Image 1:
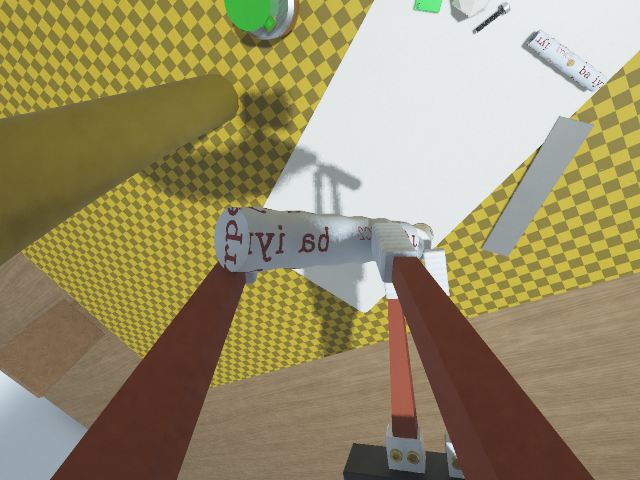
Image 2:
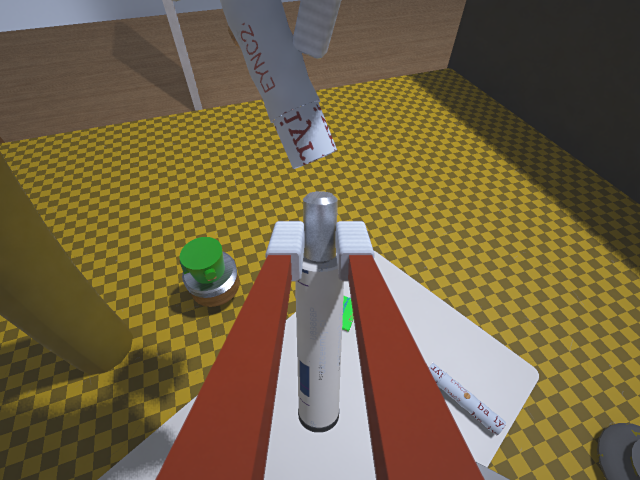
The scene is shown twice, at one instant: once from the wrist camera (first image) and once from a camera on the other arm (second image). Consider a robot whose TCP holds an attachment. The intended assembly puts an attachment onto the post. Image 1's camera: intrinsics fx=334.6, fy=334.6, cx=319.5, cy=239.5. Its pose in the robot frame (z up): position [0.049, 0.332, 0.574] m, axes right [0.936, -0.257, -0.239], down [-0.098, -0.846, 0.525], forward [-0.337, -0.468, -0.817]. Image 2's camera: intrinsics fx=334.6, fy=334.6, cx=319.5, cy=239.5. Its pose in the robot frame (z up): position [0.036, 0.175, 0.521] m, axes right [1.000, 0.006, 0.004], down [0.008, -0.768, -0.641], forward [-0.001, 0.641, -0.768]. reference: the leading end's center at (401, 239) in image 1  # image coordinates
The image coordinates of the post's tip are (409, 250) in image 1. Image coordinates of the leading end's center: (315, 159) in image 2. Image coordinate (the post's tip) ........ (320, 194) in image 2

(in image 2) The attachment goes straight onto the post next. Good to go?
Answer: No. Swing the attachment's rear end 23 deg to the right and 7 deg toward the viewer, pivoting on its leading end. Shift the attachment 1.7 mm to the right and 5.3 mm toward the viewer. Then slide it straight on.
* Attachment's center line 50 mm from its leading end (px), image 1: (314, 239)
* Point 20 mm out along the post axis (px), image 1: (405, 255)
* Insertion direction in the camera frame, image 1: [0.33, -0.08, 0.94]
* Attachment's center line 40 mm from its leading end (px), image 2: (259, 24)
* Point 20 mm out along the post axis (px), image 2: (320, 125)
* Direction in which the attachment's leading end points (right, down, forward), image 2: [0.39, 0.89, 0.25]
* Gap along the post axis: 9.6 mm
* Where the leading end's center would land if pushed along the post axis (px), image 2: (315, 190)
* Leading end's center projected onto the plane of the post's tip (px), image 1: (404, 238)

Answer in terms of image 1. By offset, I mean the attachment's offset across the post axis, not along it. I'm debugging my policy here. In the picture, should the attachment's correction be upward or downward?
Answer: Downward
